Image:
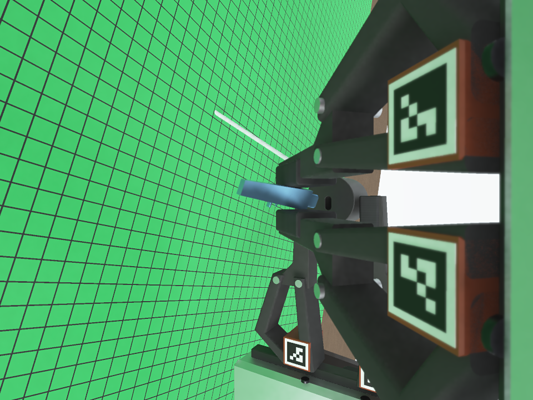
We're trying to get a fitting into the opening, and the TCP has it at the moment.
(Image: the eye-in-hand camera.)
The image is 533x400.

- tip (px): [314, 201]
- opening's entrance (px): [328, 203]
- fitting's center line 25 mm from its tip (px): [289, 196]
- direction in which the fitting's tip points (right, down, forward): [0.56, 0.09, 0.82]
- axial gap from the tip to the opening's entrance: 12.6 mm
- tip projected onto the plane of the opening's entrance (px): [323, 201]
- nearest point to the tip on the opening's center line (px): [319, 203]
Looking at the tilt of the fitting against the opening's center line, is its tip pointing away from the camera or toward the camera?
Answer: toward
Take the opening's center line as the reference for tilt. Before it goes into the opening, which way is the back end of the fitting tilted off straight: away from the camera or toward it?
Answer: The back end is tilted 3° away from the camera.
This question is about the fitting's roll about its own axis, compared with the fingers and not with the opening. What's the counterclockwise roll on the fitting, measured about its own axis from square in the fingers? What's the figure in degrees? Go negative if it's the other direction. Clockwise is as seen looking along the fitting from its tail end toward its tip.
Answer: -19
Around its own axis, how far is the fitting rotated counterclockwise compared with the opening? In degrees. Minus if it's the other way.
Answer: -19
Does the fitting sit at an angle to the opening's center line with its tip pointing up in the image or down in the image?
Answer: down
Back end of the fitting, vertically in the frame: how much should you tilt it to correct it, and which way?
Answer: 5°, down
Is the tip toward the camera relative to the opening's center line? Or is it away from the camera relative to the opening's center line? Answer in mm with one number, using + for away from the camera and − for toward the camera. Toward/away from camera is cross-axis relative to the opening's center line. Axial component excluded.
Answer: +2.3
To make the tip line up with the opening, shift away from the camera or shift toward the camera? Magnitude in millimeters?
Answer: 2.3 mm toward
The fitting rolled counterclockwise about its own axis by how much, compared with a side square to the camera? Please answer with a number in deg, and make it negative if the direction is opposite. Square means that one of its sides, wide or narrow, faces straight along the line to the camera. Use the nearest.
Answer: -9
